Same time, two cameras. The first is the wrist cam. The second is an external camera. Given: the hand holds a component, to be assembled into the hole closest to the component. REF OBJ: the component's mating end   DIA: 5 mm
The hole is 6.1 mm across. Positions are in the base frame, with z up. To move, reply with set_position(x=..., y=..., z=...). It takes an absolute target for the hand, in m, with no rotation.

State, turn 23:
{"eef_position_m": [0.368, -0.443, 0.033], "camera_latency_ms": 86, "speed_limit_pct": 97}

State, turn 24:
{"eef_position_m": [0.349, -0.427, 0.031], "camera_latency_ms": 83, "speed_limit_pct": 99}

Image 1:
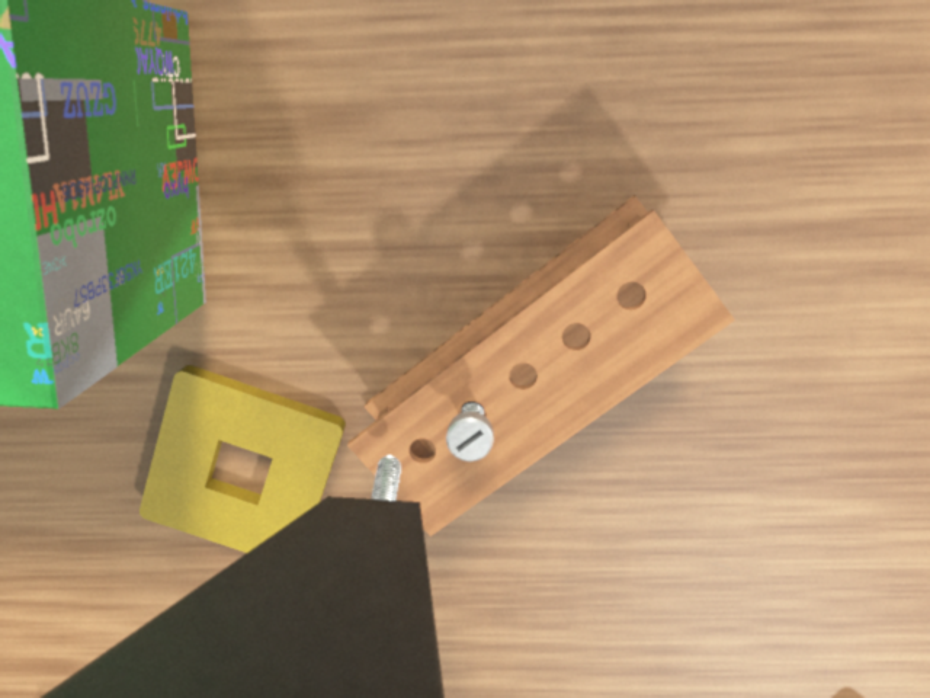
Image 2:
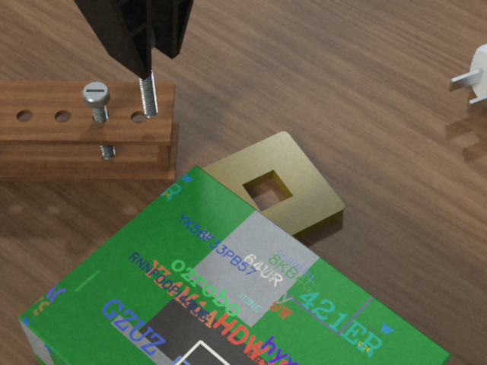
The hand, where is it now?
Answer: [0.349, -0.427, 0.031]

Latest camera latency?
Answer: 83 ms
